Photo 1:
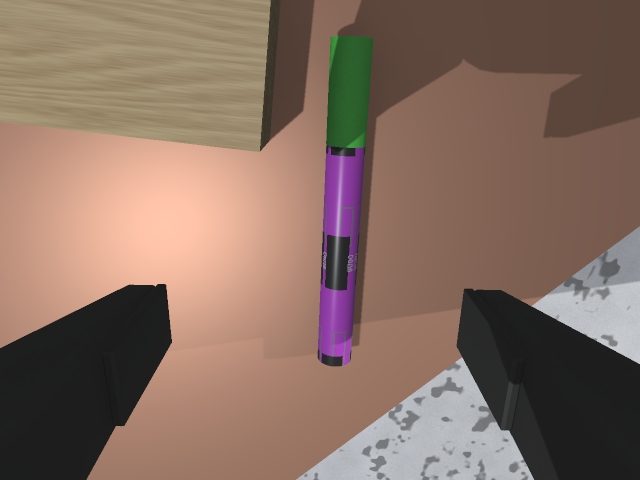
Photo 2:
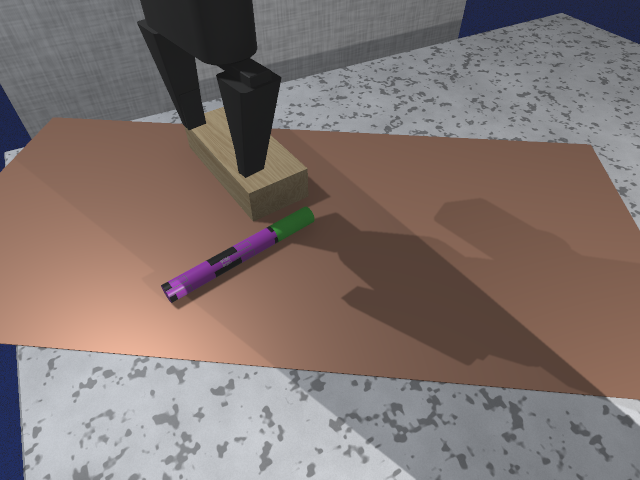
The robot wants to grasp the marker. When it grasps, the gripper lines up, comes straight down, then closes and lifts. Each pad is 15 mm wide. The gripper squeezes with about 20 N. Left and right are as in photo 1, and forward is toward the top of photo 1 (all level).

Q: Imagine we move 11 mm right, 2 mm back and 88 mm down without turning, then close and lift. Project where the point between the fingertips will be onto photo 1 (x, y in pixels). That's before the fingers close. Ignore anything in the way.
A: (344, 215)

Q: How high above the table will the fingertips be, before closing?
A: 16 mm

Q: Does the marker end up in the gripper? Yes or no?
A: No
